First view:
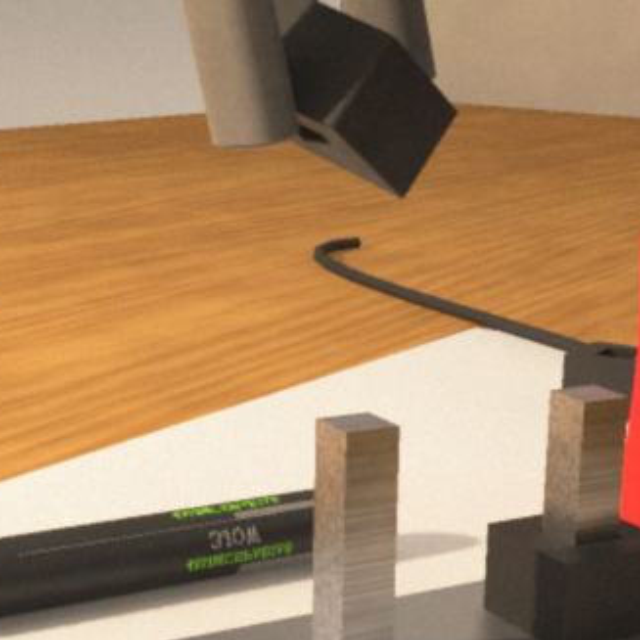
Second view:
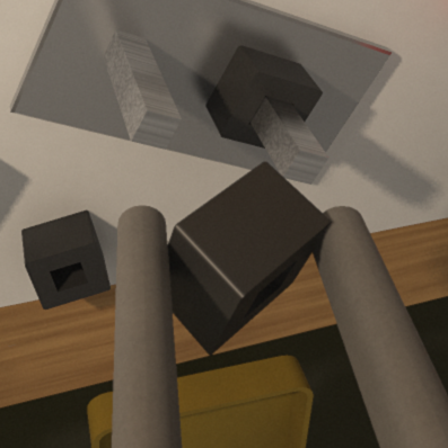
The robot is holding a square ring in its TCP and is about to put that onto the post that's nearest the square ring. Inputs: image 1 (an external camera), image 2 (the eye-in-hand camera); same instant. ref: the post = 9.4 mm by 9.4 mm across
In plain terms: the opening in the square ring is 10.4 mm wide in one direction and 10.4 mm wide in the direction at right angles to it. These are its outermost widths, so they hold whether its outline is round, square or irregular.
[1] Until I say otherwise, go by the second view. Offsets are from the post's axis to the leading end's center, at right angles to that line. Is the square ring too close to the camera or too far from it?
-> Too close
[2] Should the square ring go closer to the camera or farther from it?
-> Farther
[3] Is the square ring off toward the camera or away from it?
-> toward
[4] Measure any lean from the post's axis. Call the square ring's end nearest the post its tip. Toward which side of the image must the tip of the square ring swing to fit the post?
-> Right
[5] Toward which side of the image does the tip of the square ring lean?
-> Left
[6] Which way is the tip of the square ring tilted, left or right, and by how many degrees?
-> Left, 22 degrees
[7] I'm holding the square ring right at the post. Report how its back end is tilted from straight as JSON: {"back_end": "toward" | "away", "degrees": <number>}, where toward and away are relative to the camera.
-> {"back_end": "away", "degrees": 27}
